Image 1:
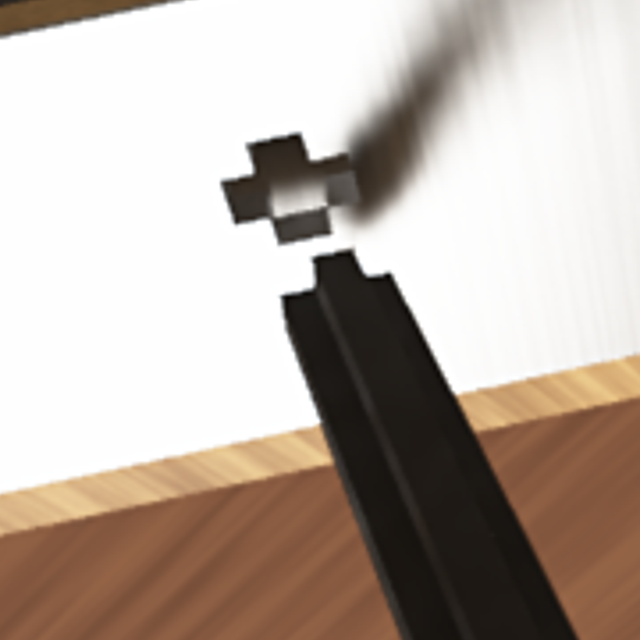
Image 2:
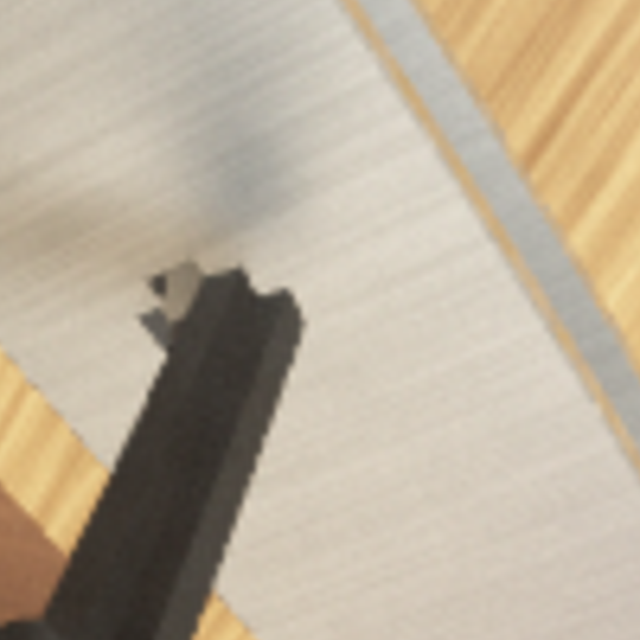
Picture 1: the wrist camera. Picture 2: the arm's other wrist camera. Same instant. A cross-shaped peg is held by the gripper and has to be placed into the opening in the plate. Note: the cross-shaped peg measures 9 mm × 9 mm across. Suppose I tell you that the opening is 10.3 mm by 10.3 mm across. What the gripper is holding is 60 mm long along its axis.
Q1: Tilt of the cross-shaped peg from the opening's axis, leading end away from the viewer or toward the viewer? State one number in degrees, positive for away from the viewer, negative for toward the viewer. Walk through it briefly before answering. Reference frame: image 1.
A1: Leading end at (338, 300)
30 mm back along its center line: (445, 544)
If it were straight, that would be at (361, 588)
The difference has a component of 29.5 px toward the viewer
At about 10.86 px/mm, that's 29.5 / 10.86 = 2.7 mm
Its back end leans asin(2.7 / 30) = 5° that way, so its leading end points away from the viewer
Answer: 5

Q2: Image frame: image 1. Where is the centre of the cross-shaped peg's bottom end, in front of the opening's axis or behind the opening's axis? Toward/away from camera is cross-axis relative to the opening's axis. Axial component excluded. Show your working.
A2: Image 1: leading end at (338, 300), opening at (289, 190)
Image 2: leading end at (245, 320), opening at (201, 312)
Let g be the gap along the axis, d the offset away from image 1's camera, and s the offset to the right in image 1
s ≈ 3.2 mm
In image 1 it looks 8.5 mm out along the axis: 0.56 g + 0.83 d - 0.02 s = 8.5
In image 2 it looks 0.2 mm out along the axis: 0.61 g - 0.36 d - 0.7 s = 0.2
Solving: g = 7.2 mm, d = 5.4 mm
Answer: Behind

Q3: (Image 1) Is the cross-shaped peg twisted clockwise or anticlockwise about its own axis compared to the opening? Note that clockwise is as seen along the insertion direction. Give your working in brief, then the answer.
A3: Across its leading end, its midline runs from (280, 312) to (394, 287)
Matched to the opening, that would run from (282, 318) to (393, 281)
So it's rolled about 8° clockwise
Answer: Clockwise

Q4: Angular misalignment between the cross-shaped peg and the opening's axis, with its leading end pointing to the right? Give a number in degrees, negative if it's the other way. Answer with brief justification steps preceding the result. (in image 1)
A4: Leading end at (338, 300)
30 mm back along its center line: (445, 544)
If it were straight, that would be at (361, 588)
The difference has a component of 86.2 px to the right
At about 15.91 px/mm, that's 86.2 / 15.91 = 5.4 mm
Its back end leans asin(5.4 / 30) = 10° that way, so its leading end points to the left
Answer: -10

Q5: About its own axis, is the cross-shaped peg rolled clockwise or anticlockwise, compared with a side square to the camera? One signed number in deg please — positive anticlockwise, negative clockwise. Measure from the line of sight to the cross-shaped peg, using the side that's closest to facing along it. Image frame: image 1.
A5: -13

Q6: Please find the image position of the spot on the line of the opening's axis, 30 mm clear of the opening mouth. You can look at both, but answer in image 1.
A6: (302, 451)

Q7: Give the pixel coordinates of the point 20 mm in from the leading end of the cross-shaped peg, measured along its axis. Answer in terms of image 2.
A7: (186, 462)

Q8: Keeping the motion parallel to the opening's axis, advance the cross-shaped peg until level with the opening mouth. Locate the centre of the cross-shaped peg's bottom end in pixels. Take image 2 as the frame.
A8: (250, 266)

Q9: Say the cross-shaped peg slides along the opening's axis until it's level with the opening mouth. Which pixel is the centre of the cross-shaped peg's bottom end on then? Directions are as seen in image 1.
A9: (333, 245)

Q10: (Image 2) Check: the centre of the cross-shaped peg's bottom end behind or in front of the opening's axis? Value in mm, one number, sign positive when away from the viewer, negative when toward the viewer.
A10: -5.2

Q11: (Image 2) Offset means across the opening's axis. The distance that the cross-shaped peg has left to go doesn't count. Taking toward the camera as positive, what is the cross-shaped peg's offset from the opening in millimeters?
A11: 5.2 mm

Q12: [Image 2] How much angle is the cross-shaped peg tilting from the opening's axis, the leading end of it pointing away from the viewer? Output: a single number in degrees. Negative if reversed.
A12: 7

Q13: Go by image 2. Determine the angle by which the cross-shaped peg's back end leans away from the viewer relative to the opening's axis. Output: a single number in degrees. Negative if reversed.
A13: -7
